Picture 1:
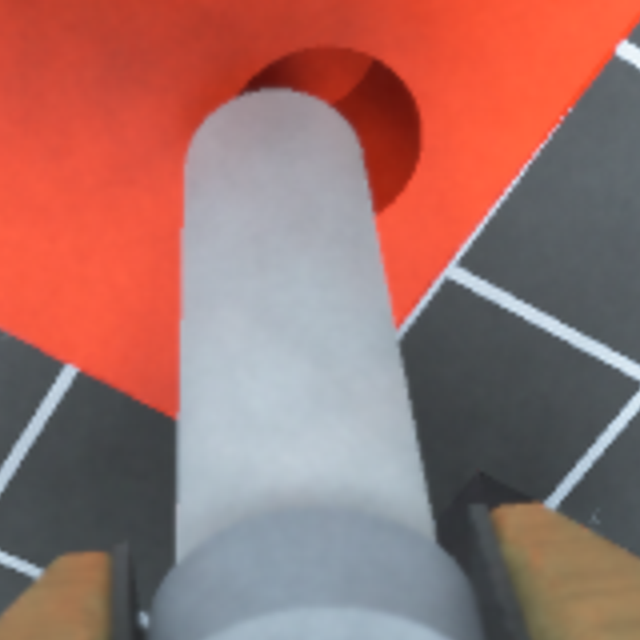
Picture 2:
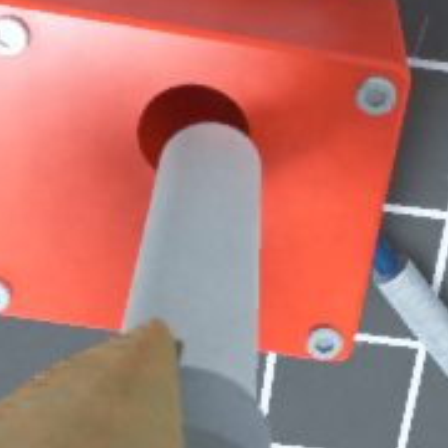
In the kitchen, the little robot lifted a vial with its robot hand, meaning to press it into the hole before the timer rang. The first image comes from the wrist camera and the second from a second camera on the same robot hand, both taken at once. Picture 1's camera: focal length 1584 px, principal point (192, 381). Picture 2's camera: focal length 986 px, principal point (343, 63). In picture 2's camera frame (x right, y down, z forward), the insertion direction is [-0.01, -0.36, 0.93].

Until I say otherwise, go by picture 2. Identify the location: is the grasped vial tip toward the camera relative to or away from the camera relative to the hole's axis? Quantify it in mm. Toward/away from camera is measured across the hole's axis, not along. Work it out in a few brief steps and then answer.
Picture 2: tip at (210, 165), hole at (194, 136)
Picture 1: tip at (273, 168), hole at (322, 143)
Let g be the gap along the axis, d the offset away from picture 2's camera, and s the offset to the right in picture 2
s ≈ 4.0 mm
In picture 2 it looks 3.9 mm out along the axis: 0.44 g + 0.9 d - 0.02 s = 3.9
In picture 1 it looks 1.0 mm out along the axis: 0.39 g - 0.75 d + 0.53 s = 1.0
Solving: g = 2.9 mm, d = 3.0 mm
=> 3.0 mm away
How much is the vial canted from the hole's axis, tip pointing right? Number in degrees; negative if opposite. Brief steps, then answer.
Tip at (210, 165)
50 mm back along its center line: (186, 364)
If it were straight, that would be at (160, 360)
The difference has a component of 26.1 px right
At about 8.6 px/mm, that's 26.1 / 8.6 = 3.0 mm
Its rear end leans asin(3.0 / 50) = 3° that way, so its tip points left
=> -3
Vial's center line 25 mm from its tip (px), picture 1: (285, 308)
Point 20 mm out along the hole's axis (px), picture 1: (346, 236)
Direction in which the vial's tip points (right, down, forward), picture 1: [0.01, -0.56, 0.83]
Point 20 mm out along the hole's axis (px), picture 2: (175, 194)
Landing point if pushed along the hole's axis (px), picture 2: (212, 157)
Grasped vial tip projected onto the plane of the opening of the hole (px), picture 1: (271, 155)
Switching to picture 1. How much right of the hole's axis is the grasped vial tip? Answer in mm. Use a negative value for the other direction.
-4.9
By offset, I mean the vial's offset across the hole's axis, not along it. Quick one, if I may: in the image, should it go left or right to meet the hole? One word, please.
right
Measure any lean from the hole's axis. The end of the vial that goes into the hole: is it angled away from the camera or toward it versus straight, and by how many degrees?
Toward the camera, 2°
